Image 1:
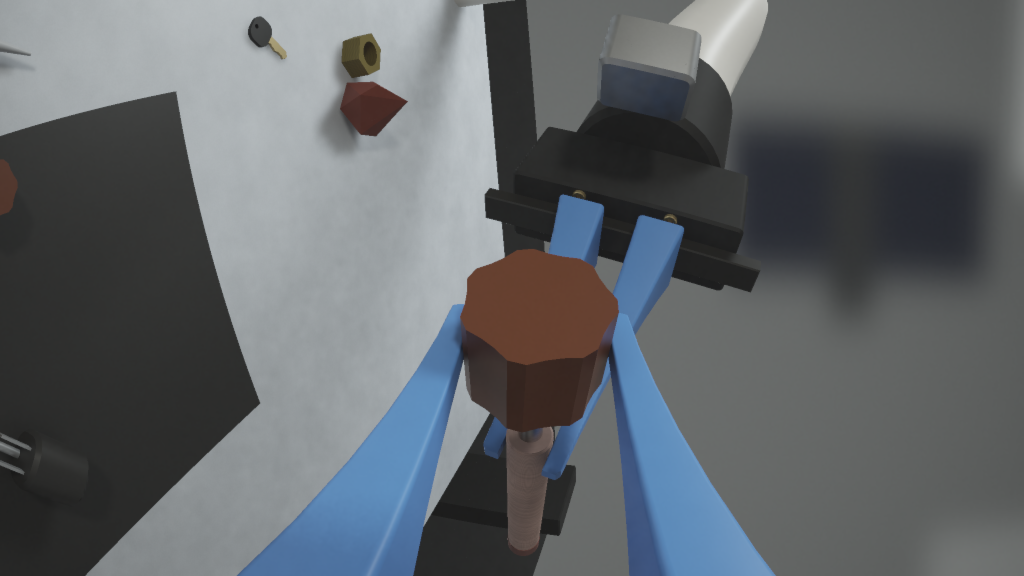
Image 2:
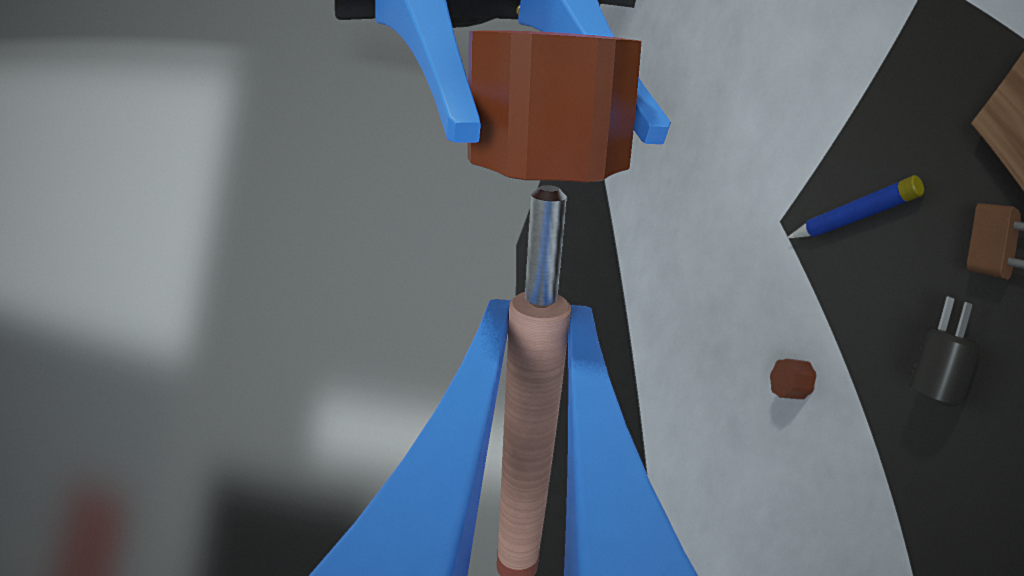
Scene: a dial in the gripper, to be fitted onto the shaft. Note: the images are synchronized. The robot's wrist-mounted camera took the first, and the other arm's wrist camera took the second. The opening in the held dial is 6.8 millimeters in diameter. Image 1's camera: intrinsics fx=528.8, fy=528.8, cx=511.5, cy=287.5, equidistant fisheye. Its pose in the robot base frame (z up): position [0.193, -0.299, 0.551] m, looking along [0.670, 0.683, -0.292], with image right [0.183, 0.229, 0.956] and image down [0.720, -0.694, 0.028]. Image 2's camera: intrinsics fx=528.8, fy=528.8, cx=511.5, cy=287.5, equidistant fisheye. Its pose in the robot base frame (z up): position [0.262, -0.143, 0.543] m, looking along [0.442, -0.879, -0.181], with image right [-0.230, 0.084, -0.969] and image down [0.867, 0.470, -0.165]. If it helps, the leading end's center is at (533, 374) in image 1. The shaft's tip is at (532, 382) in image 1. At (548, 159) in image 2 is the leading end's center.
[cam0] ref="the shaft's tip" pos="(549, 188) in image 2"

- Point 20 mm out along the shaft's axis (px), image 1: (536, 324)
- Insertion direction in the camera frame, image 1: [0.00, 0.70, 0.71]
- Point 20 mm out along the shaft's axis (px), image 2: (556, 77)
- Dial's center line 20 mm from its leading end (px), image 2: (554, 48)
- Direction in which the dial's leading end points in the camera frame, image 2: [-0.03, 0.88, 0.48]
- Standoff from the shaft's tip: 0.005 m
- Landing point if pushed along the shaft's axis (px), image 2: (546, 186)
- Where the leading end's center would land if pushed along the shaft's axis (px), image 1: (532, 387)
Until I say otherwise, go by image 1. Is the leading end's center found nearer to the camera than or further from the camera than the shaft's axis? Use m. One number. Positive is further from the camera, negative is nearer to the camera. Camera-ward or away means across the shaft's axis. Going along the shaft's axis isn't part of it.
-0.001
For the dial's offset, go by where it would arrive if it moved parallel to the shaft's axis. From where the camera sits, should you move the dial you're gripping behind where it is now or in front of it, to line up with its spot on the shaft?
Behind
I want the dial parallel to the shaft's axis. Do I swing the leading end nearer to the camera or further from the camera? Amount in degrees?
Further, 1°
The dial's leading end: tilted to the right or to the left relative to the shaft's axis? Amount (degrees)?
Left, 1°
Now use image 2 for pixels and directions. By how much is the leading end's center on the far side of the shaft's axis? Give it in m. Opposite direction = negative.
0.001
